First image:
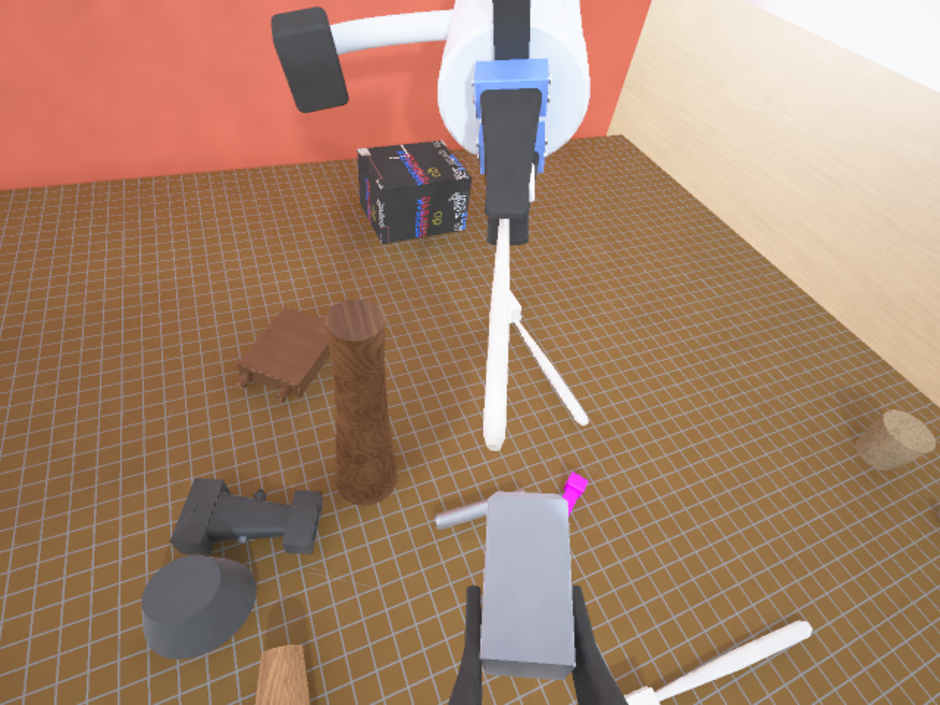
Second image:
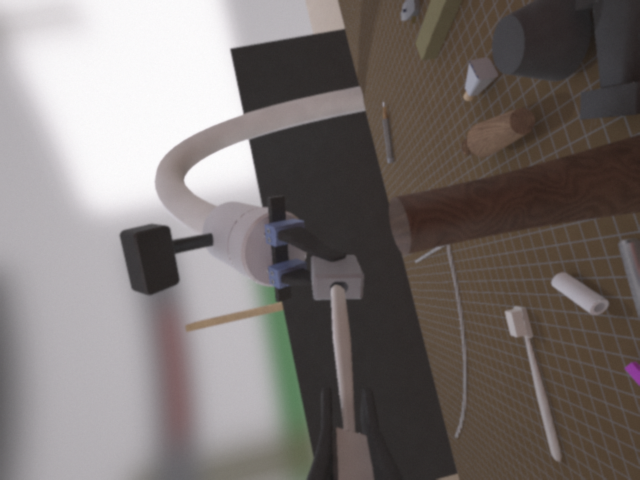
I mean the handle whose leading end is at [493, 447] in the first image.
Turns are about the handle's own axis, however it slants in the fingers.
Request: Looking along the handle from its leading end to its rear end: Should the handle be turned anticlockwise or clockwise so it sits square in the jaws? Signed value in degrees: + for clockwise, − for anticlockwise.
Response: 19

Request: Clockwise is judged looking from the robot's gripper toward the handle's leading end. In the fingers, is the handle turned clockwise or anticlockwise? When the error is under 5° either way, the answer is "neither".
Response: Clockwise

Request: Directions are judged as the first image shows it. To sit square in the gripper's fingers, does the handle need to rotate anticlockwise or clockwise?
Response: Clockwise

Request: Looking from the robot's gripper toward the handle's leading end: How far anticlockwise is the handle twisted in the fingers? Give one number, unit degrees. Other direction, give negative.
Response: -19
